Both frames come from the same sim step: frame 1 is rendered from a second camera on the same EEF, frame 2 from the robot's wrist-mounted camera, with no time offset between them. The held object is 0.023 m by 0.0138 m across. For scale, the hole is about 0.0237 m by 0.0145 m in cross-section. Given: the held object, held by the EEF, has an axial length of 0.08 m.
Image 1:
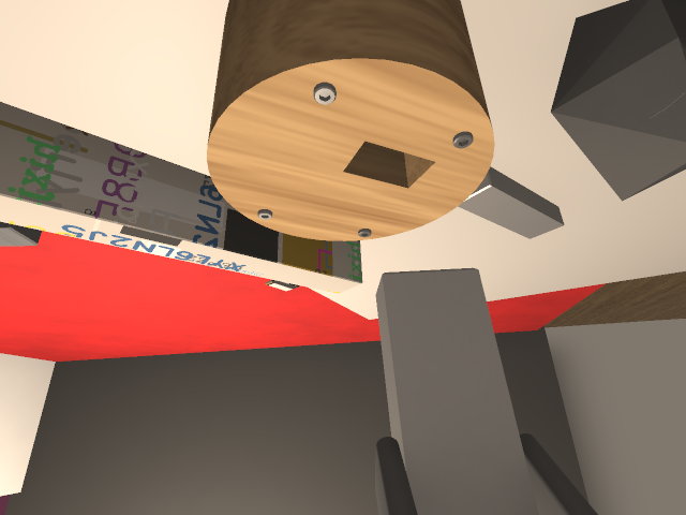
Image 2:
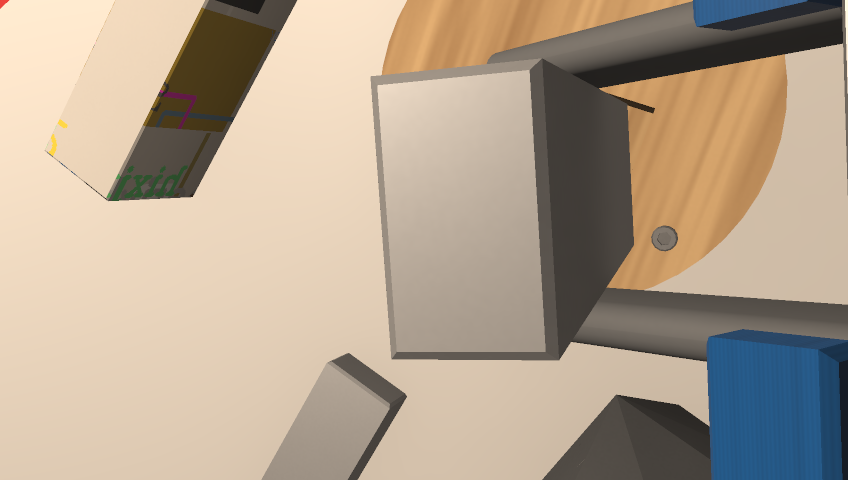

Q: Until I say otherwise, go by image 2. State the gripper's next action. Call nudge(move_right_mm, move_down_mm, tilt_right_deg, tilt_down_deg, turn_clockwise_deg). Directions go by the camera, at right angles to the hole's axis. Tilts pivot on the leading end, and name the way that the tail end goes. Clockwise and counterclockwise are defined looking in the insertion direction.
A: nudge(-3.5, -5.0, -2, -2, 23)
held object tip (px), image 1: [423, 279]
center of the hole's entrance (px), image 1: [388, 166]
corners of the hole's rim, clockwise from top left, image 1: [364, 141], [435, 161], [408, 188], [342, 171]
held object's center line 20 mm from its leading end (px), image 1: [437, 360]
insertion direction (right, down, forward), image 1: [-0.03, -0.92, 0.39]
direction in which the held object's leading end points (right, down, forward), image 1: [-0.07, -0.90, 0.43]
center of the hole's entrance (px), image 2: [601, 152]
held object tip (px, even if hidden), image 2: [588, 177]
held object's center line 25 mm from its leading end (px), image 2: [566, 184]
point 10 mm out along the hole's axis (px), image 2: [593, 151]
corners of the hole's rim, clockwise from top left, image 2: [588, 86], [655, 108], [614, 217], [549, 193]
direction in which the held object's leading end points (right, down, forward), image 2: [0.31, -0.11, 0.95]
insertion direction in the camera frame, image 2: [0.34, -0.08, 0.94]
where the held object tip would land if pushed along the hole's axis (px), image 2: [618, 176]
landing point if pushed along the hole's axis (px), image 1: [408, 159]
